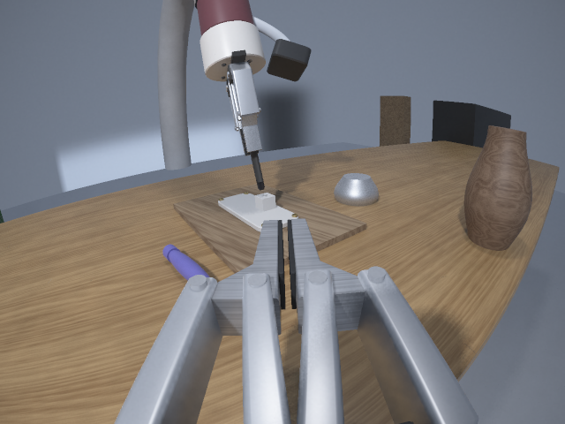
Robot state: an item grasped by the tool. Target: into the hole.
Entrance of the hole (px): (264, 195)
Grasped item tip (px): (261, 189)
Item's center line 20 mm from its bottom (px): (257, 171)
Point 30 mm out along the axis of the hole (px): (263, 167)
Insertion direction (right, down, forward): [0.04, 0.93, 0.36]
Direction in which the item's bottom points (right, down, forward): [0.21, 0.97, 0.12]
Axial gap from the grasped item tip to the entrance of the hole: 5.2 mm
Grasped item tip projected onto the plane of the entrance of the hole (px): (262, 194)
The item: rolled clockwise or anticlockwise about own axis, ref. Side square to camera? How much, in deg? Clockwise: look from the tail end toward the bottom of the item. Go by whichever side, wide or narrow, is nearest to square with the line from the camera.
Unclear from this view: somewhere between 29 degrees clockwise and 38 degrees anticlockwise. A closer look or another angle would help.
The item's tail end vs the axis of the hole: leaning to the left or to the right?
Left
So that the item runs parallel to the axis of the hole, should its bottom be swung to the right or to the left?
Left
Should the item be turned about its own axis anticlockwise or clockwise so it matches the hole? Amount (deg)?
Unclear from this view: somewhere between 9 degrees clockwise and 59 degrees anticlockwise. A closer look or another angle would help.
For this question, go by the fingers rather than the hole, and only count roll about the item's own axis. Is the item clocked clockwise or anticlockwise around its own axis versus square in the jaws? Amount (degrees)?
Can't tell exactly from this view: probably between 36 degrees clockwise and 32 degrees anticlockwise. I'd look again from closer, or from another side.
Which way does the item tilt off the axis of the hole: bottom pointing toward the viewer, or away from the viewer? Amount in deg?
15 degrees toward
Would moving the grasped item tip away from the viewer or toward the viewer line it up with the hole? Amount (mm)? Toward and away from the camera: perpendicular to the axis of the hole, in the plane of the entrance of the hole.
Can't tell exactly from this view: somewhere between 8.0 mm toward and 7.0 mm away. I'd look again from closer, or from another side.
